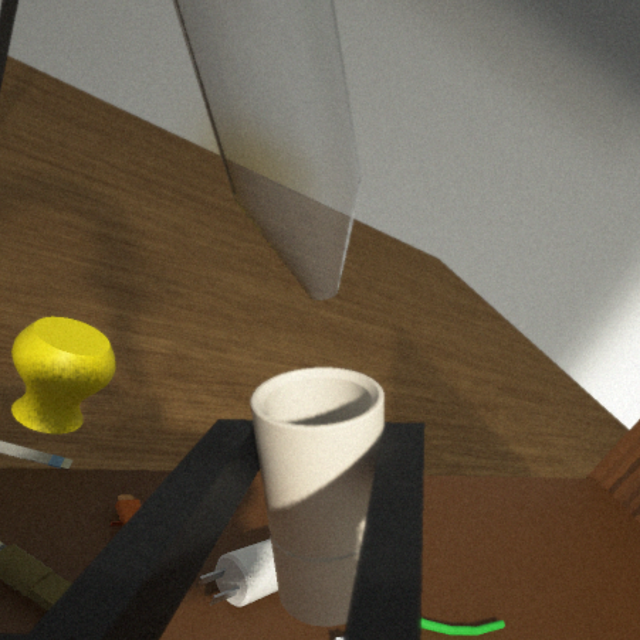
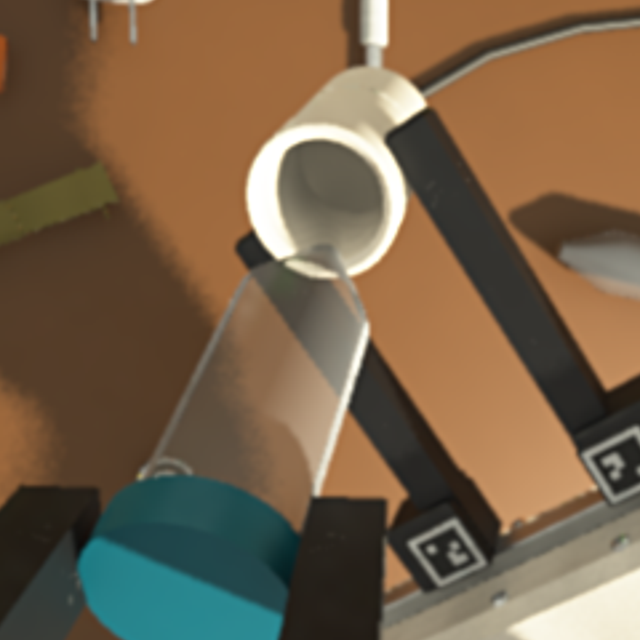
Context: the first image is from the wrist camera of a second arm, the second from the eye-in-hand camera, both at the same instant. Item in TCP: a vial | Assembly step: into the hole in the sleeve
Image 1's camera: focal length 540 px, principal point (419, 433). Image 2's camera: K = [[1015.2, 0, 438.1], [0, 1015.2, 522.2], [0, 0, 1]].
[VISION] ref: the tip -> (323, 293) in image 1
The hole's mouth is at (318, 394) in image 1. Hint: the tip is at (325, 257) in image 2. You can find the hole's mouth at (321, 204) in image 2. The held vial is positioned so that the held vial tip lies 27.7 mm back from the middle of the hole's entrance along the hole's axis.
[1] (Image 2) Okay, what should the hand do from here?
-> Tilt the vial's tail end 11 deg up in the image, pivoting on its tip. Shift the vial 6.2 mm left and 2.2 mm up in the image. Then guide it straight in.

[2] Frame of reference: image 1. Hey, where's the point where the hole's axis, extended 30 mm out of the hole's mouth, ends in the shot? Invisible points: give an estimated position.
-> (309, 275)

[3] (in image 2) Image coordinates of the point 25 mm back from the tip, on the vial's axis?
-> (296, 330)

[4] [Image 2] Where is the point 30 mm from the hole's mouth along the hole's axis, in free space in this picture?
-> (290, 249)

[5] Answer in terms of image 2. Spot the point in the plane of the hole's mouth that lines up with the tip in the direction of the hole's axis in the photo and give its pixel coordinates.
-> (350, 215)

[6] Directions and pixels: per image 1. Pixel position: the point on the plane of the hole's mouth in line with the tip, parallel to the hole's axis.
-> (330, 405)

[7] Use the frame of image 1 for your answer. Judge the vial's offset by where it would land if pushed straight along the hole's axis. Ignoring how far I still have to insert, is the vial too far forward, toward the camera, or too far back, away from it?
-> It's too far forward.

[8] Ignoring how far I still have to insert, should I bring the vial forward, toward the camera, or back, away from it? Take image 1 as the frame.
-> I should bring it back.

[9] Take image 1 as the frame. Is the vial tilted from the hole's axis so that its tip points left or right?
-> Right
